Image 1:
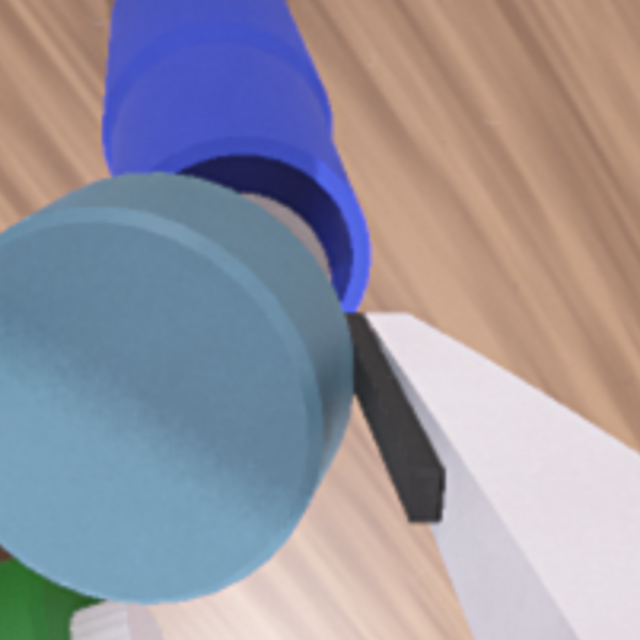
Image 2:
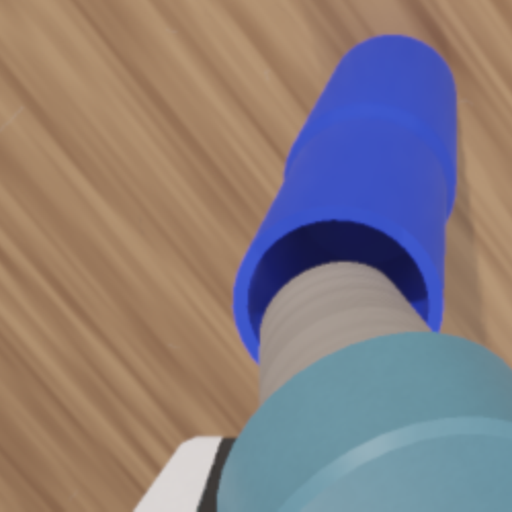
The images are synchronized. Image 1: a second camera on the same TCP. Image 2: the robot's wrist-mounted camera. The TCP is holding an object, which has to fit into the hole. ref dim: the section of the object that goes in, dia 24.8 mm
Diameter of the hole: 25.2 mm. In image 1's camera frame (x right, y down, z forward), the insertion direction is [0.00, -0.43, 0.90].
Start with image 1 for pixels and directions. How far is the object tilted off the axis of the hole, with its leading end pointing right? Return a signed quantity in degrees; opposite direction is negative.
+18

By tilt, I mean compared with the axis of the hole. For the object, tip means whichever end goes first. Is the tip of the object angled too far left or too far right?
Too far right

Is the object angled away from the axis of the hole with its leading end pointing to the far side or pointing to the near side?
Far side

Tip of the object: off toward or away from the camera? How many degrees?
Away, 10°

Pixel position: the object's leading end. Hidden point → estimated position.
[242, 281]

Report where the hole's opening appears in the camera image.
[239, 262]

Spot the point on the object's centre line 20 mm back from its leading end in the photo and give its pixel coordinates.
[186, 340]

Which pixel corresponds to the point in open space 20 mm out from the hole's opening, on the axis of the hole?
[252, 343]

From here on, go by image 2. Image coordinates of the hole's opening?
[338, 305]

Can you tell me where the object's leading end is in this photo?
[332, 326]

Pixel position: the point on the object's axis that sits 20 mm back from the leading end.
[369, 430]

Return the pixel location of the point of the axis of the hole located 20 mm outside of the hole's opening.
[316, 389]

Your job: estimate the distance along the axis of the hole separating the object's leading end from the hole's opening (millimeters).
5.5

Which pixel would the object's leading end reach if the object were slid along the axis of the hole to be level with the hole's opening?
[338, 306]

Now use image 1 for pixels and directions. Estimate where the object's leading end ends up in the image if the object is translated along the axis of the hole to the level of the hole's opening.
[239, 261]
